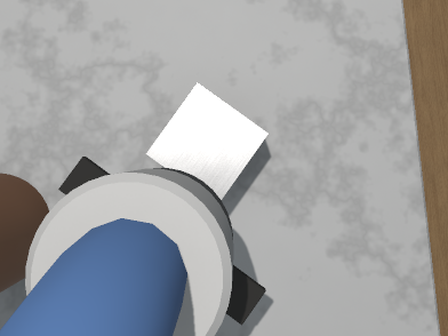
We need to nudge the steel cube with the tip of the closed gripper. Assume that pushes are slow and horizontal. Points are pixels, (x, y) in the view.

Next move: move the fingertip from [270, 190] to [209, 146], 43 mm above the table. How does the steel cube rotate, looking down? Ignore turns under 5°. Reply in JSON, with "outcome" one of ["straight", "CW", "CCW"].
{"outcome": "straight"}
